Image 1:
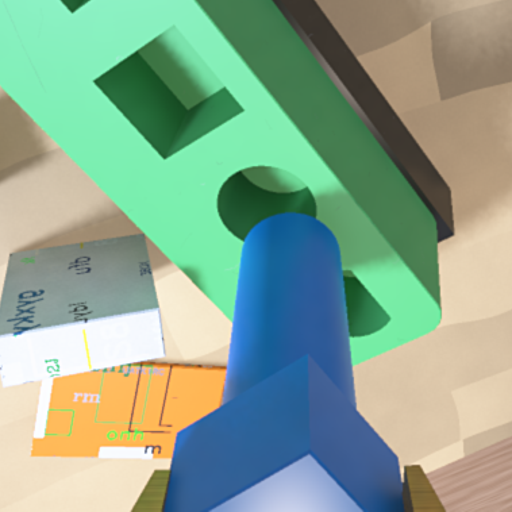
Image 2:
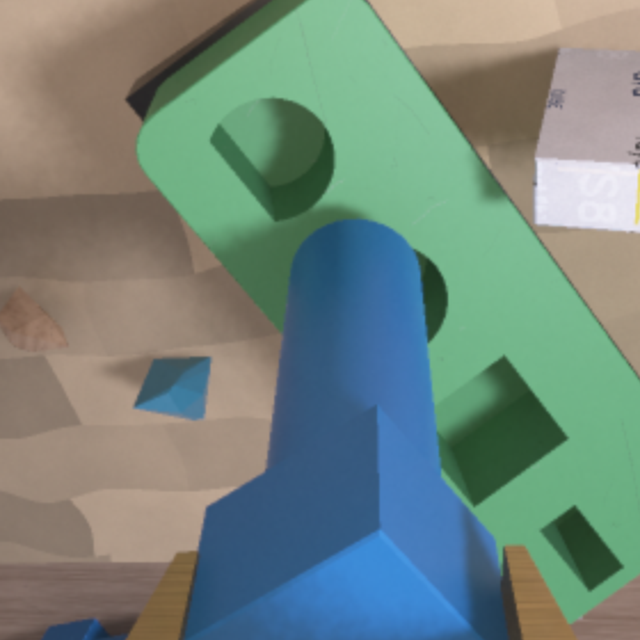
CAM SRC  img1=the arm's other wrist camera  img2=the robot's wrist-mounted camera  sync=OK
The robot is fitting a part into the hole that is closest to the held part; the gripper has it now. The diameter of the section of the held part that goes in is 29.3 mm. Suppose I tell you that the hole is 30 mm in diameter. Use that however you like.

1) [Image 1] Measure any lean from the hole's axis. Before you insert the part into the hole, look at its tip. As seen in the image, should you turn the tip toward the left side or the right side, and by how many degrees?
The right side, 4 degrees
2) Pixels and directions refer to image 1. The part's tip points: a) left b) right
a
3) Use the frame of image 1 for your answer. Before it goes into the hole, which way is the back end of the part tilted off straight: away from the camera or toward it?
The back end is tilted 10° toward the camera.
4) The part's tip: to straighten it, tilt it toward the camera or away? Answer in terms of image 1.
Toward, by 10°.
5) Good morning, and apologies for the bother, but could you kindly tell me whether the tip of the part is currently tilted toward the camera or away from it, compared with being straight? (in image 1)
Away
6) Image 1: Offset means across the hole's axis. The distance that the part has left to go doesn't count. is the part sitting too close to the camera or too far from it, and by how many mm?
too far from the camera, 8.9 mm
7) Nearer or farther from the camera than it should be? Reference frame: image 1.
farther
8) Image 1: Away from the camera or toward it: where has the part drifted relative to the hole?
Away from it
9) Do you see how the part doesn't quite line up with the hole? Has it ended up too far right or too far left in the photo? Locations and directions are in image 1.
It's ended up too far right.
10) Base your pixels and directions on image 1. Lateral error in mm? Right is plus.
10.0 mm
